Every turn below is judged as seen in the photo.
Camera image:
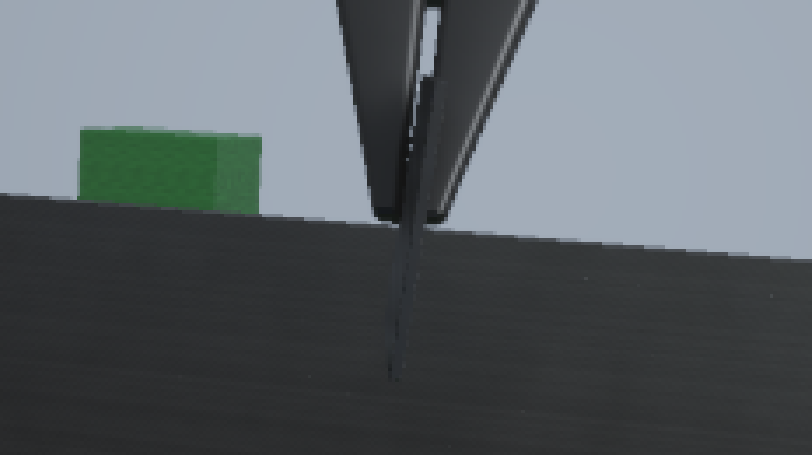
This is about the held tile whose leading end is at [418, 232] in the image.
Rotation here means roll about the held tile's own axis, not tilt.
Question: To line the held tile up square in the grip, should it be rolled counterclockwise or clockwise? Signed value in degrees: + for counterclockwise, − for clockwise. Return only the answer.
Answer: 5.1
